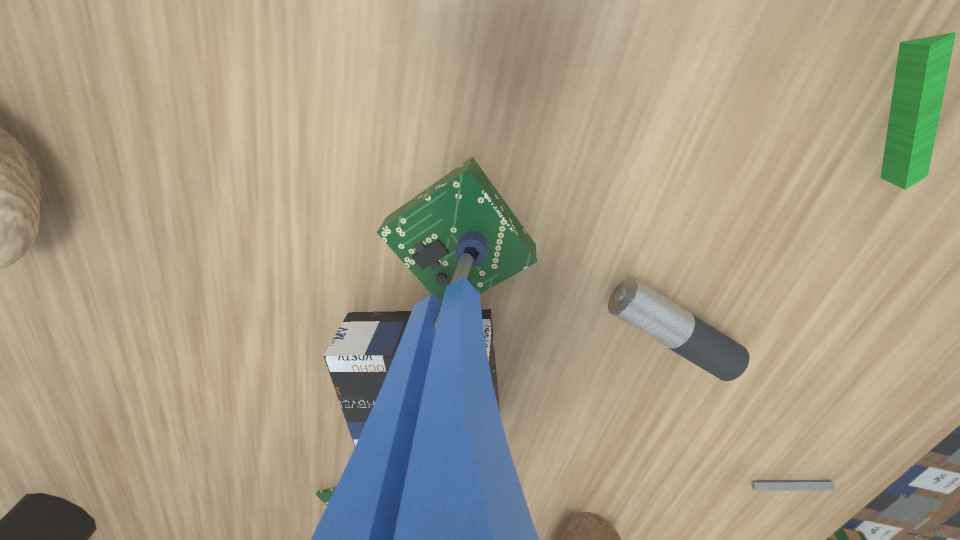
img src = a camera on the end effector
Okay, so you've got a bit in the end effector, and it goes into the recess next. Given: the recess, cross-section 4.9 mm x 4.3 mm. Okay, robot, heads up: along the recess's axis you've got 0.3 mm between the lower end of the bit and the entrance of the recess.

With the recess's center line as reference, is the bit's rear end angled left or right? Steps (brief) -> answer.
Leading end at (466, 258)
10 mm back along its center line: (459, 277)
If it were straight, that would be at (463, 275)
The difference has a component of 2.9 px left
At about 3.59 px/mm, that's 2.9 / 3.59 = 0.8 mm
Its rear end leans asin(0.8 / 10) = 5° that way, so its leading end points right
Answer: Left
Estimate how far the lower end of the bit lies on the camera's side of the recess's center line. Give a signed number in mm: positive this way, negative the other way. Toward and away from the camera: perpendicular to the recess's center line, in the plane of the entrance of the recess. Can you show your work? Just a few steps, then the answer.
Leading end at (466, 258), recess at (470, 253)
Gap along the axis ≈ 0.3 mm
Pushed straight in, it lands at (467, 257)
Its miss has a component of 4.6 px farther from the camera
Scale that way ≈ 2.94 px/mm
Offset = 4.6 / 2.94 = 1.6 mm
Answer: -1.6
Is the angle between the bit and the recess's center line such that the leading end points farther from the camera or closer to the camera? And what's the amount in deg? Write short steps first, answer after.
Leading end at (466, 258)
10 mm back along its center line: (459, 277)
If it were straight, that would be at (463, 275)
The difference has a component of 2.8 px farther from the camera
At about 3.04 px/mm, that's 2.8 / 3.04 = 0.9 mm
Its rear end leans asin(0.9 / 10) = 5° that way, so its leading end points closer to the camera
Answer: Closer, 5°
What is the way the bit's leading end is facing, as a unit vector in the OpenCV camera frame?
[0.18, -0.57, 0.80]
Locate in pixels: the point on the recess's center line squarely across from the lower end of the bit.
(470, 254)
